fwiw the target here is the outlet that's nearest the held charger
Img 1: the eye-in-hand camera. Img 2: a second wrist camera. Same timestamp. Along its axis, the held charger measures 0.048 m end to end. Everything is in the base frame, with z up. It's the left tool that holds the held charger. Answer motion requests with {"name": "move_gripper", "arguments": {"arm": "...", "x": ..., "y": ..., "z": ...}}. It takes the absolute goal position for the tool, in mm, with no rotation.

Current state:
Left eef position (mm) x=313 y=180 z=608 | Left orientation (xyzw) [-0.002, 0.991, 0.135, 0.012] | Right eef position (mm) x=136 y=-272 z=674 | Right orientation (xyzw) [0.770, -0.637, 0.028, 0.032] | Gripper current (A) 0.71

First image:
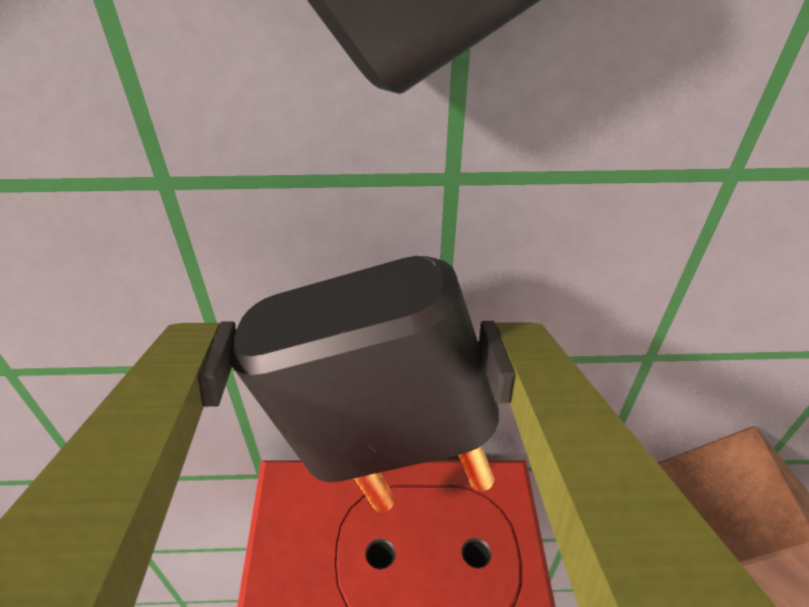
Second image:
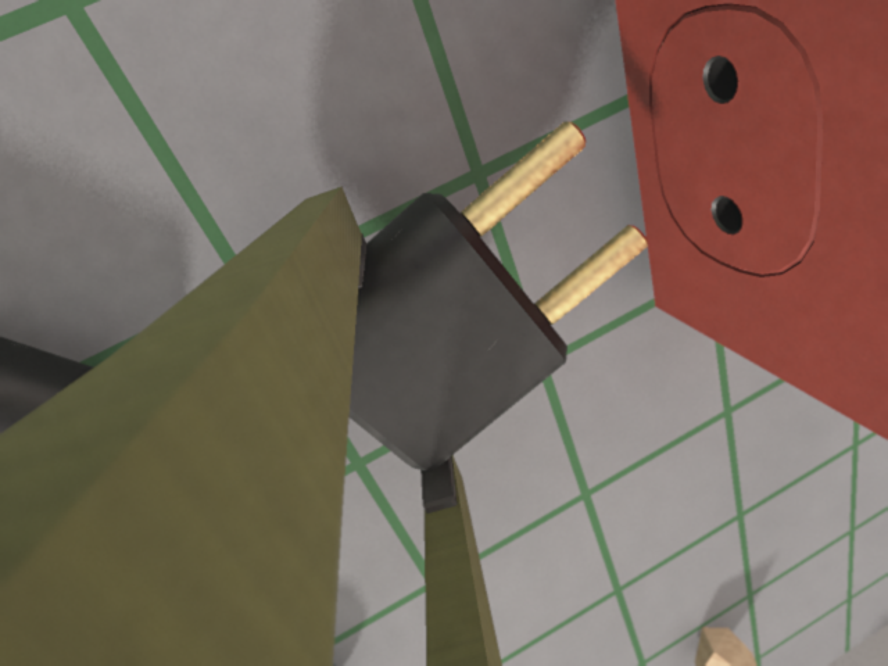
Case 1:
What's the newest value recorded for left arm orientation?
[-0.002, 0.991, 0.135, 0.012]
